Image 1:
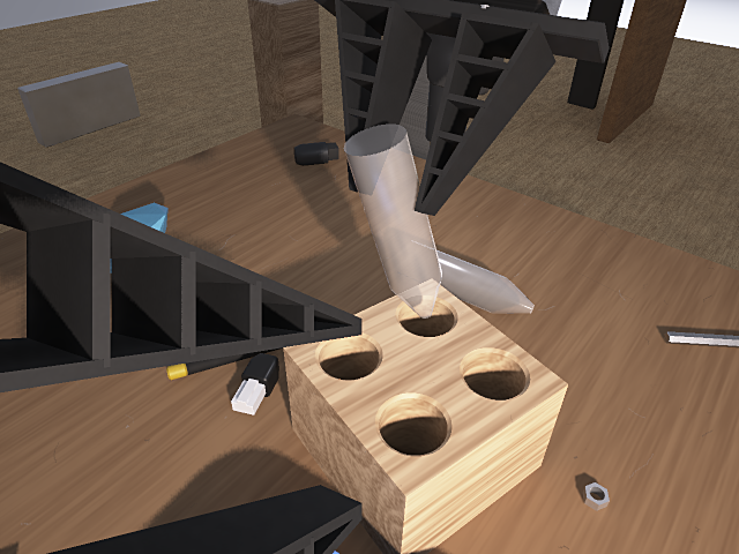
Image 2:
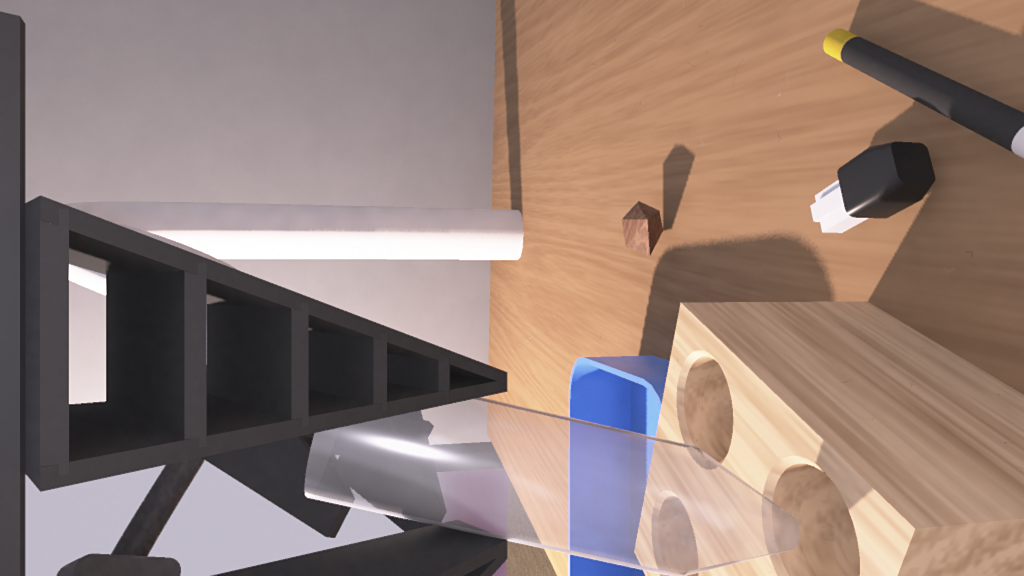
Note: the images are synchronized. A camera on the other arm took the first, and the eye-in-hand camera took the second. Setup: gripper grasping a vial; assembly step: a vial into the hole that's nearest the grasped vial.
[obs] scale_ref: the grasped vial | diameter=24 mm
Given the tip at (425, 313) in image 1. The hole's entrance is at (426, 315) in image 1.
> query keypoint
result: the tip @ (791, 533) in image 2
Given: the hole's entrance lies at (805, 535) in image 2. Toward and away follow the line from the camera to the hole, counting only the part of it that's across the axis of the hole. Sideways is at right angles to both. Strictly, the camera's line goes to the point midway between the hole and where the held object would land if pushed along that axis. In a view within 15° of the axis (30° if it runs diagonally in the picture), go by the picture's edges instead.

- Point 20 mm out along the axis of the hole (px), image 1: (429, 281)
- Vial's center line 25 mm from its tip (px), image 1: (413, 272)
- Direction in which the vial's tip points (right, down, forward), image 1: [0.26, 0.76, 0.59]
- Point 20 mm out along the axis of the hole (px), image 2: (709, 543)
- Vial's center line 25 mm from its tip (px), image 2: (666, 505)
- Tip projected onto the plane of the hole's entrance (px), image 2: (800, 532)
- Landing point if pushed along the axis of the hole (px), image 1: (425, 316)
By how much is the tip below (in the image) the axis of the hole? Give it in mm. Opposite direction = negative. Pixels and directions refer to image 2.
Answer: -0.5
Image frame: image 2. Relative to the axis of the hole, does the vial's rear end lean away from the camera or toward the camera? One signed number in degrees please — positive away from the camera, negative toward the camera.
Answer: 3
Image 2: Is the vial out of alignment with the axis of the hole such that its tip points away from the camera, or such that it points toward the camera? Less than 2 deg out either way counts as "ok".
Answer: Toward
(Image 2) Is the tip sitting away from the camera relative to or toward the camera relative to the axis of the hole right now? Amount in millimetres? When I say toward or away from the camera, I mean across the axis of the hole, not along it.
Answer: Away, 1.3 mm
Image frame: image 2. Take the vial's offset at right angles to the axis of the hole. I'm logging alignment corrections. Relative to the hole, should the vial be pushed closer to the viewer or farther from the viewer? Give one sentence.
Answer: It should be pushed closer to the viewer.
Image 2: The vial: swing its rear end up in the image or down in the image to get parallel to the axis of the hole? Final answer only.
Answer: Down
